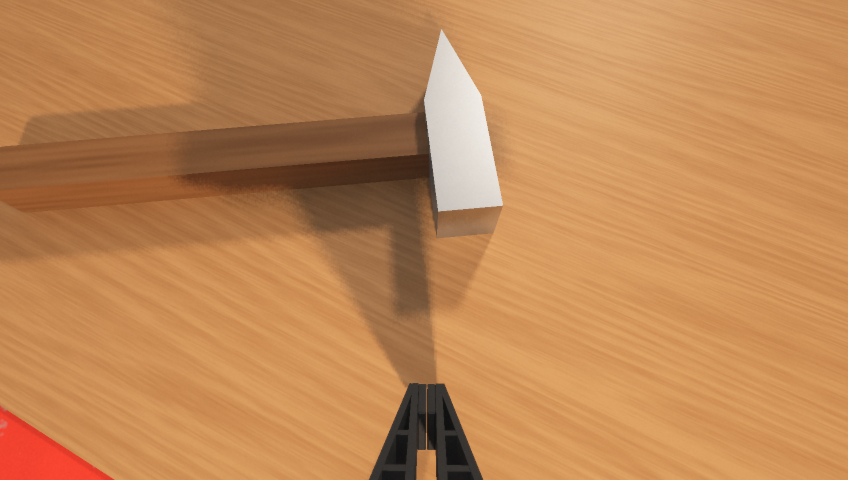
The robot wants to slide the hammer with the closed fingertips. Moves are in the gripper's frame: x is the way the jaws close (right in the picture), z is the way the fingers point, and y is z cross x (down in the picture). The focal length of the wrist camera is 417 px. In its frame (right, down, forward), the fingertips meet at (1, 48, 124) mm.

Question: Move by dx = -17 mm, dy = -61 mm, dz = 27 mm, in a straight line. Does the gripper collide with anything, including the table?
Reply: No

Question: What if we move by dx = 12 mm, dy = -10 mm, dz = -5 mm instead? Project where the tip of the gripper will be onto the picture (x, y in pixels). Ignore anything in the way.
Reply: (470, 379)
